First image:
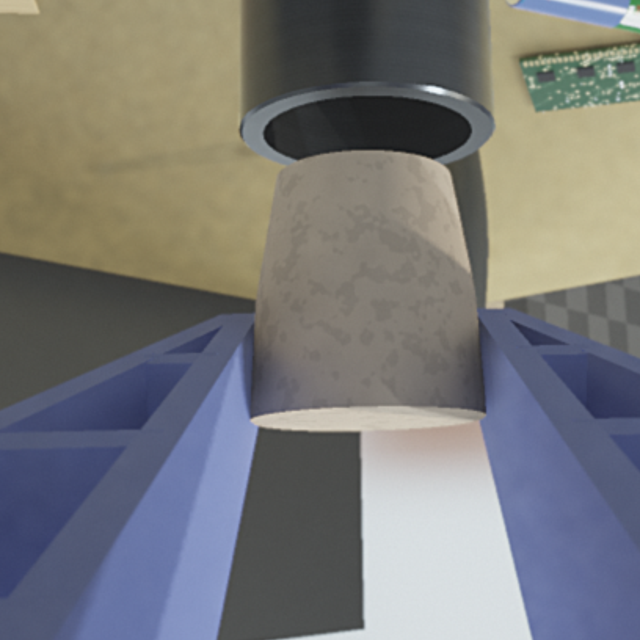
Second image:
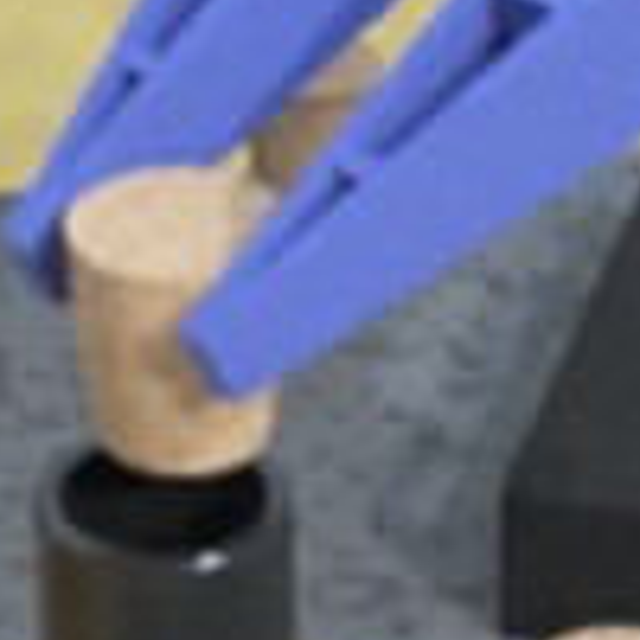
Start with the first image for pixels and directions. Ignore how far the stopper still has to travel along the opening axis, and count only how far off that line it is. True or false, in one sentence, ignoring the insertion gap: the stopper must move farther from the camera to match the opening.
True, it must move farther from the camera.
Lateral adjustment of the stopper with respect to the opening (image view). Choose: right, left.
Right
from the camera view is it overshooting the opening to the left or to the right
to the left
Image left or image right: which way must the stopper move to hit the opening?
Image right
